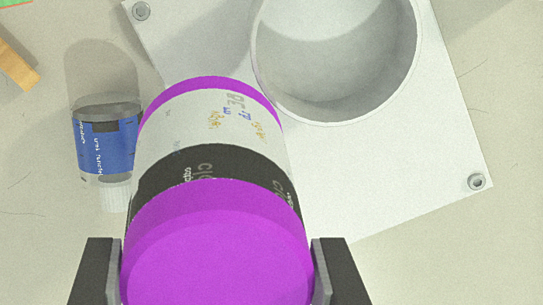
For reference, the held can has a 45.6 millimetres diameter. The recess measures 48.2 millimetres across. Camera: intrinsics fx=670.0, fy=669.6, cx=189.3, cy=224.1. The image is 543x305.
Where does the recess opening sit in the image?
x=335, y=45
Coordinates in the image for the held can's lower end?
x=209, y=140
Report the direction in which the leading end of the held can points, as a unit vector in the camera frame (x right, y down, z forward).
[0.00, -0.60, 0.80]
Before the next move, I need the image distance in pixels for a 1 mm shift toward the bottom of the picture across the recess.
3.4
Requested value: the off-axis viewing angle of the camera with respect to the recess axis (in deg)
14°
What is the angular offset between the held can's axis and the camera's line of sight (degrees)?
29°
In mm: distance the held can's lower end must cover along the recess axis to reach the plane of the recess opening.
Hard to tell when looking along the axis: about 0 to 15 mm. A side view would settle it.
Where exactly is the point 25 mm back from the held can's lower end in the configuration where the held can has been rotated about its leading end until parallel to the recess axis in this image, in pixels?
x=207, y=168
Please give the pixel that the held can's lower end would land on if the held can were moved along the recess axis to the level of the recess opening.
x=210, y=136
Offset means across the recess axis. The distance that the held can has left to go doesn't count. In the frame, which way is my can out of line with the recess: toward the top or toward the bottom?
bottom
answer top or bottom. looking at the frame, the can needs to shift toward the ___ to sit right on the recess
top
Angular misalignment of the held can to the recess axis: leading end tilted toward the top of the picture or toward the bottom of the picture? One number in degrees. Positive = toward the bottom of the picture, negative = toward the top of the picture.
-11
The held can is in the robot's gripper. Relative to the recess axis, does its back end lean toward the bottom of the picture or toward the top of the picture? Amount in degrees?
down, 11°
